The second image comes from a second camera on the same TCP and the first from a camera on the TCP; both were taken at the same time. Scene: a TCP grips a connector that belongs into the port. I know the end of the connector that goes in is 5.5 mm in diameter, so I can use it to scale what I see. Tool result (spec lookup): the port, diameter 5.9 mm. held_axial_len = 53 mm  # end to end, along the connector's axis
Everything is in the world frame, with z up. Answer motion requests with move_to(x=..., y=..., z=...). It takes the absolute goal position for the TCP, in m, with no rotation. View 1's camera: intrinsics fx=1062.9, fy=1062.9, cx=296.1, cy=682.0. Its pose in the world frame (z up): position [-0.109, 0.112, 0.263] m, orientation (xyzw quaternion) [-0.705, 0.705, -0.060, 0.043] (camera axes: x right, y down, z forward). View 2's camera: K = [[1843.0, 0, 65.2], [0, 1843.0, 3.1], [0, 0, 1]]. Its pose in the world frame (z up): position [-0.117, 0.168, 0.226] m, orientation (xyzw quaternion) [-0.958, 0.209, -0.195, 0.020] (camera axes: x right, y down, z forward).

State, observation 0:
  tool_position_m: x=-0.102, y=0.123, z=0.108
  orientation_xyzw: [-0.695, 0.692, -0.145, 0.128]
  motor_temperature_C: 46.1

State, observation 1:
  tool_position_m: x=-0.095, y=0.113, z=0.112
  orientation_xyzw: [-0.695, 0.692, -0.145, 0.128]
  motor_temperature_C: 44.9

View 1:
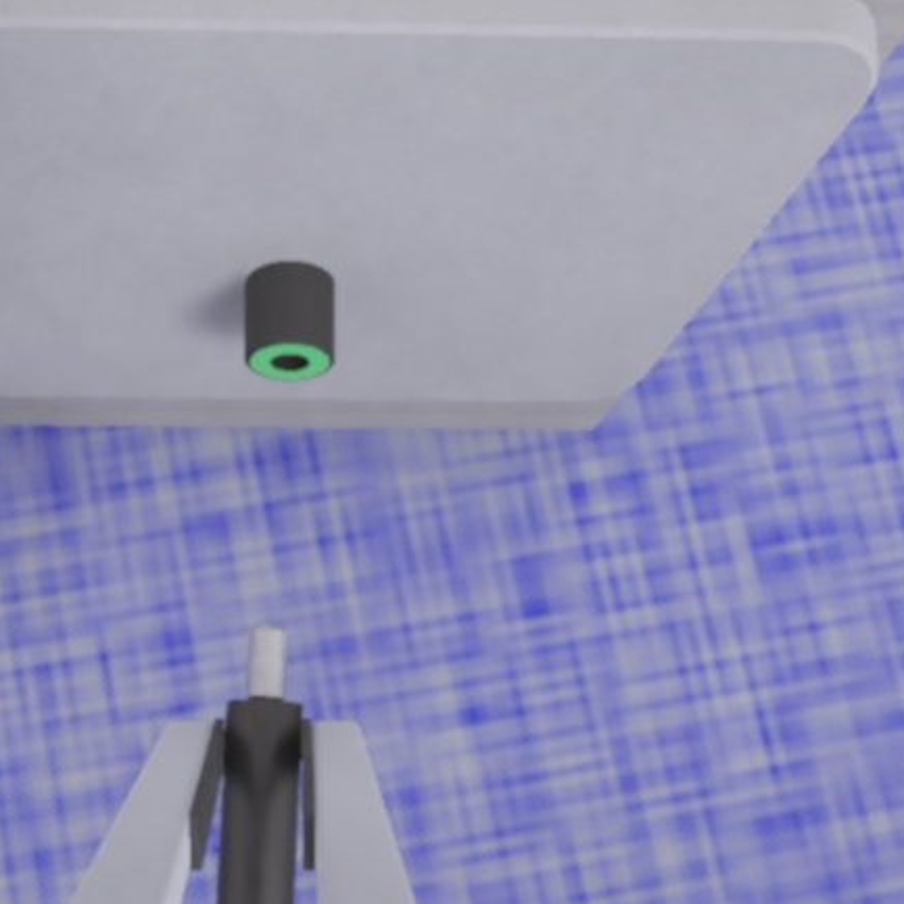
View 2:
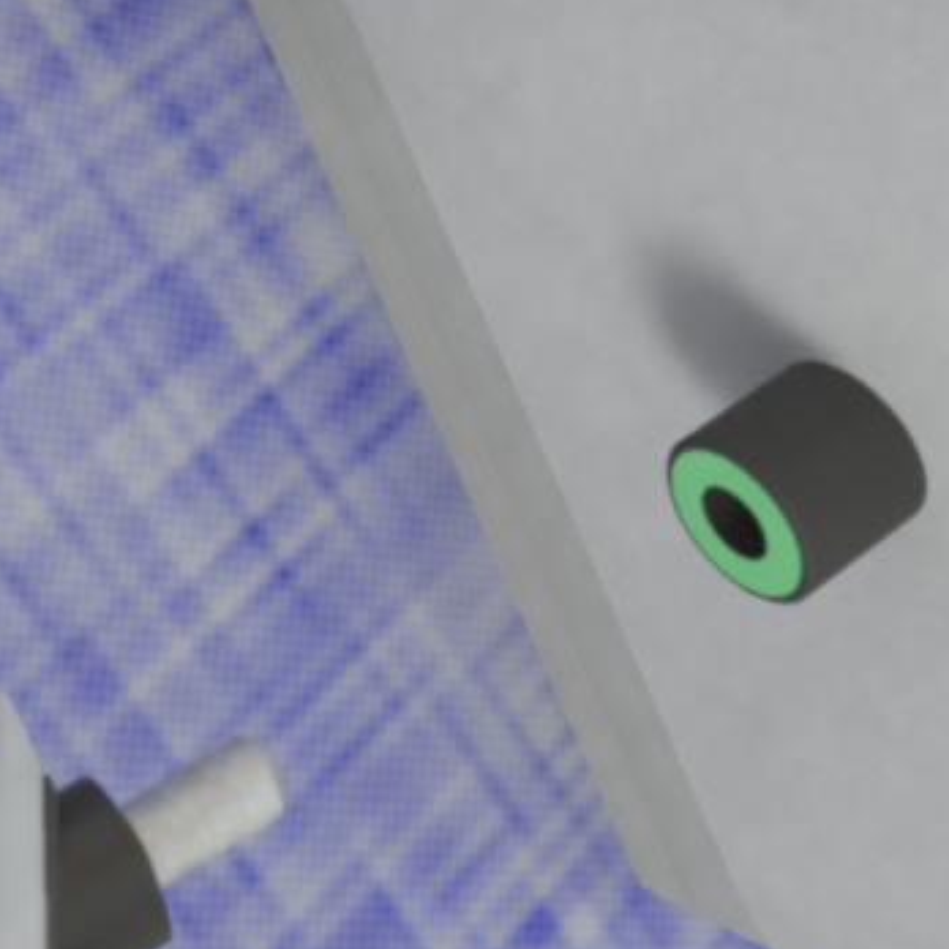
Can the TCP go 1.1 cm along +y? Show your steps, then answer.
Now at x=-0.095, y=0.113, z=0.112
Move by x=0.000, y=0.011, z=0.000
x: -0.095 + 0.000 = -0.095
y: 0.113 + 0.011 = 0.124
z: 0.112 + 0.000 = 0.112
Answer: move_to(x=-0.095, y=0.124, z=0.112)
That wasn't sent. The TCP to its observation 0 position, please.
move_to(x=-0.102, y=0.123, z=0.108)
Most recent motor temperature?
44.9 C
